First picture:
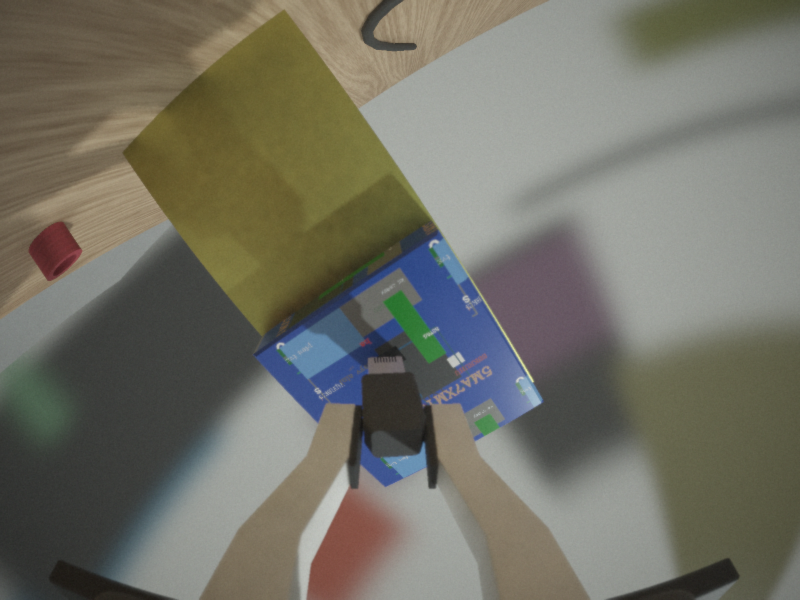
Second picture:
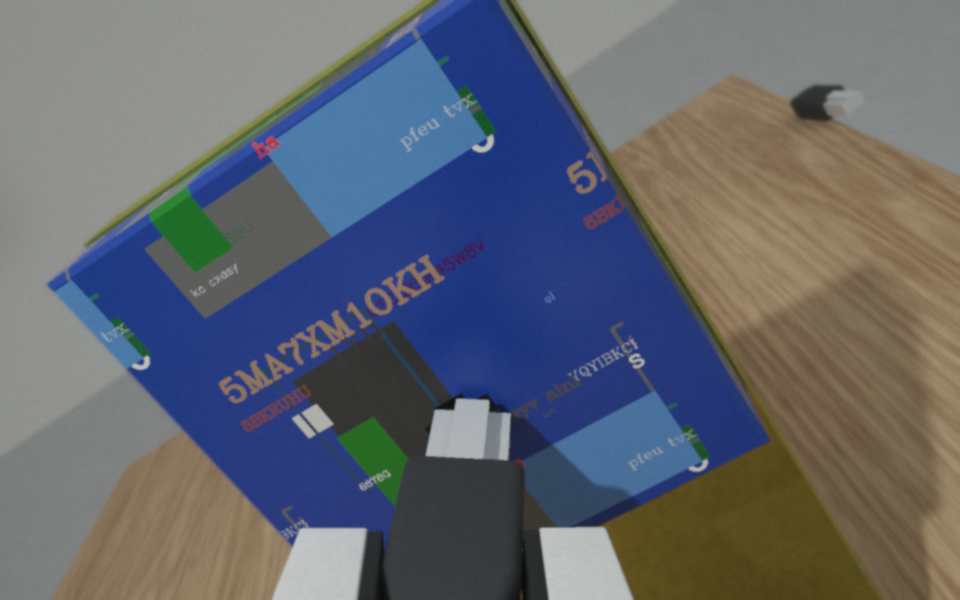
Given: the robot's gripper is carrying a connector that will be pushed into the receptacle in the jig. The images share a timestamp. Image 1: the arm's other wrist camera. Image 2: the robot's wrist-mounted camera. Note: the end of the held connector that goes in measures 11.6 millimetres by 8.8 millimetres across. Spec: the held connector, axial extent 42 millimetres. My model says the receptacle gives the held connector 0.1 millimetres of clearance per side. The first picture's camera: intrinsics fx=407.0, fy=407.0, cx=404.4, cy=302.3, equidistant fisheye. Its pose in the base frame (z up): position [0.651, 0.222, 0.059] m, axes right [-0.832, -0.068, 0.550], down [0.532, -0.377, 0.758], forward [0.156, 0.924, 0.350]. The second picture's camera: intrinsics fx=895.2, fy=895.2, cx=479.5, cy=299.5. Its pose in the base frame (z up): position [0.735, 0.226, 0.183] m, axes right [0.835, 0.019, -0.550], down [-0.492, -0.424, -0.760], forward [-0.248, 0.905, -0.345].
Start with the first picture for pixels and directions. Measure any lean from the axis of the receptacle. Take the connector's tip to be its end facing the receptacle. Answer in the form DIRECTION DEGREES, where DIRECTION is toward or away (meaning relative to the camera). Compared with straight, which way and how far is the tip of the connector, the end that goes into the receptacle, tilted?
away 2
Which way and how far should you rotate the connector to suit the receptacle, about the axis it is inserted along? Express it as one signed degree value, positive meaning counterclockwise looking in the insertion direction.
+34°
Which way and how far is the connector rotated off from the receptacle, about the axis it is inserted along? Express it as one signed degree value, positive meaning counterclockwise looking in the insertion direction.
-34°
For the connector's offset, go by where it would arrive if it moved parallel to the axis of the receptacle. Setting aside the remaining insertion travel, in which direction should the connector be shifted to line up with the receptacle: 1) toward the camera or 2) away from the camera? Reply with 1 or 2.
1
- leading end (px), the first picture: (384, 365)
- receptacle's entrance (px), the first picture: (387, 361)
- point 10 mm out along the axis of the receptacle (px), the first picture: (387, 376)
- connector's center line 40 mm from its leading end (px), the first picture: (395, 438)
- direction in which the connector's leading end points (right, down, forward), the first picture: [-0.12, -0.35, 0.93]
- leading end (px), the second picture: (472, 428)
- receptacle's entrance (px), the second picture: (467, 426)
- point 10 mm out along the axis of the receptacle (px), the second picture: (465, 463)
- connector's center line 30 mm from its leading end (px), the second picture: (454, 566)
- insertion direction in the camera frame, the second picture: [0.02, -0.42, 0.91]
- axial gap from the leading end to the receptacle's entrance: 1.6 mm
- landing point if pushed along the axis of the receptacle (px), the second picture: (472, 422)
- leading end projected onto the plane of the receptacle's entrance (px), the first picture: (384, 362)
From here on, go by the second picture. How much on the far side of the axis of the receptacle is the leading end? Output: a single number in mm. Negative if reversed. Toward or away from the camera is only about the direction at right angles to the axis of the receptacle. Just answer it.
-0.7
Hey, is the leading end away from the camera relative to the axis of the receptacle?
no
